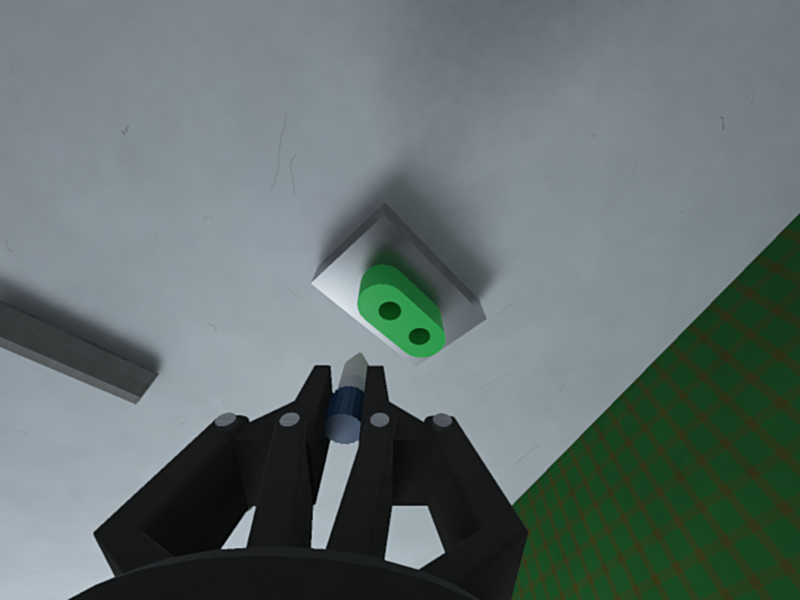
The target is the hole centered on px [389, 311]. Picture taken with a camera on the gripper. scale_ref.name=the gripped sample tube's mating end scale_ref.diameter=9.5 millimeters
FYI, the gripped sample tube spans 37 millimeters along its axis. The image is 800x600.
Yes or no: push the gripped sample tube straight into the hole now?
No. Tilt the gripped sample tube's back end 3 degrees right and 7 degrees away from the camera, pivoting on its tip. Shift the gripped sample tube 11.0 mm right and 2.8 mm towards the camera. Then slide it straight in.
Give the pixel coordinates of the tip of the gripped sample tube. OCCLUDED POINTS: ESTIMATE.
(360, 355)
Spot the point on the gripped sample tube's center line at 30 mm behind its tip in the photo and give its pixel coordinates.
(347, 410)
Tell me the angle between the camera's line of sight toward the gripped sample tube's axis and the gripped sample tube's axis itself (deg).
35 degrees
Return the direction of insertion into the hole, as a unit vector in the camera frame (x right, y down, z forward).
[-0.01, -0.54, 0.84]
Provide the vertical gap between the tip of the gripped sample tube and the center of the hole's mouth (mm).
27.0 mm
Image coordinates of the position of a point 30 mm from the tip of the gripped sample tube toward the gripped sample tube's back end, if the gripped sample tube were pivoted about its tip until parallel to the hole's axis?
(352, 420)
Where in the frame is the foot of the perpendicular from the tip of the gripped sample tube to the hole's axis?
(389, 351)
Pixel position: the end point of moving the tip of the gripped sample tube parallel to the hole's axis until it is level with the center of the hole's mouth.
(364, 314)
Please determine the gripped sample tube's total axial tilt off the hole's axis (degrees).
8 degrees
